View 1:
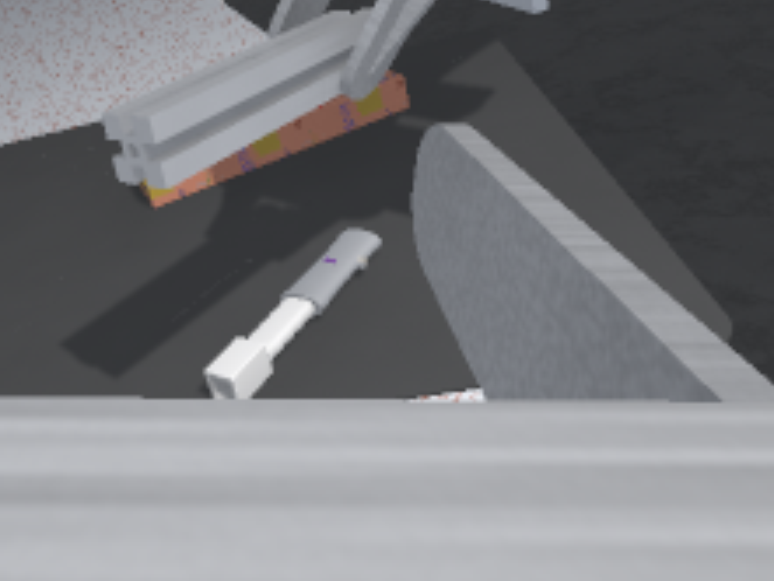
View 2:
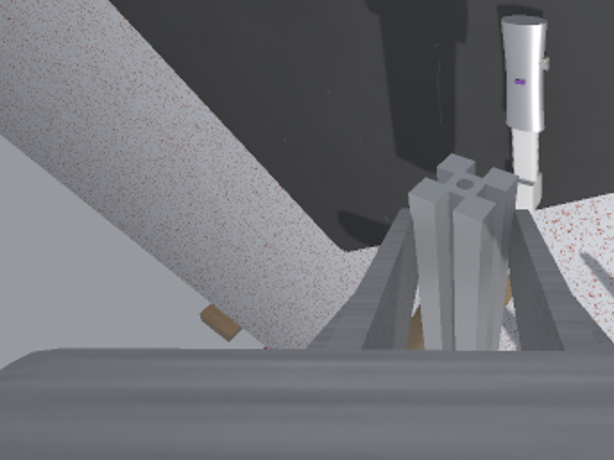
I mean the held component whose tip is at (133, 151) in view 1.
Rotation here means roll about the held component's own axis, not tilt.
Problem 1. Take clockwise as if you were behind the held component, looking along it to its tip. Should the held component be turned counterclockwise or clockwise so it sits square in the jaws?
Counterclockwise

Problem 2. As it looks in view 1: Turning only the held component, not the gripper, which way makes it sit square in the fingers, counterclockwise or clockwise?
Clockwise
